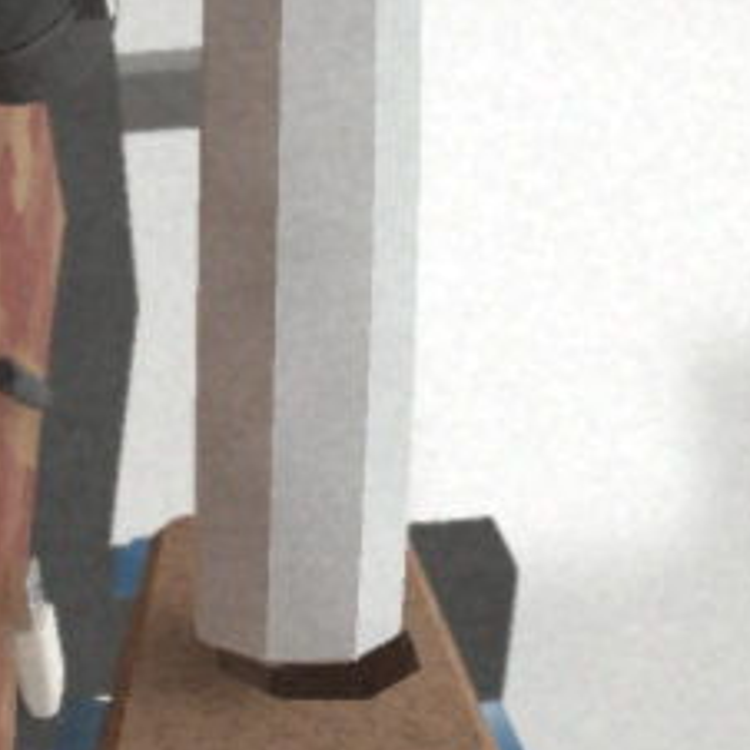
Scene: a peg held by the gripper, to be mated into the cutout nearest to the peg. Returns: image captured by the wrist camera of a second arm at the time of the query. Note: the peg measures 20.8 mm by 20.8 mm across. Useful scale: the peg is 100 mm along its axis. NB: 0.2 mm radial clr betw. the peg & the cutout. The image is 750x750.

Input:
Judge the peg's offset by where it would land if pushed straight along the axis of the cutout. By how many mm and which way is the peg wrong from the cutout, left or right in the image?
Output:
2.6 mm left
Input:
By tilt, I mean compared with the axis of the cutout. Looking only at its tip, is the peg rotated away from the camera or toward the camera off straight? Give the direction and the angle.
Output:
Toward the camera, 5°
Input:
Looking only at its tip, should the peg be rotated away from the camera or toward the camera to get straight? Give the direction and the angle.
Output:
Away from the camera, 5°
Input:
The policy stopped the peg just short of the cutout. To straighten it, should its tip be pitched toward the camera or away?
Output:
Its tip should be pitched away from the camera.
